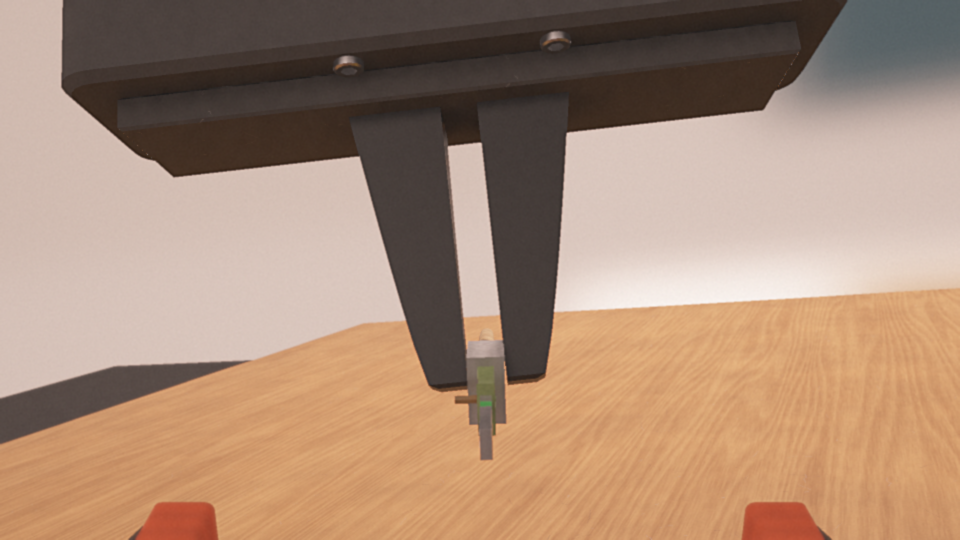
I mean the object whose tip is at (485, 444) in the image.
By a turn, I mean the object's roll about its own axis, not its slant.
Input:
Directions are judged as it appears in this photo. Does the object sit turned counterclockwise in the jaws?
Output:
No
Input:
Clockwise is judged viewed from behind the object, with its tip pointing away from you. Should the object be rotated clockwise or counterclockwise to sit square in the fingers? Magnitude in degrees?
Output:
Clockwise, 4 degrees
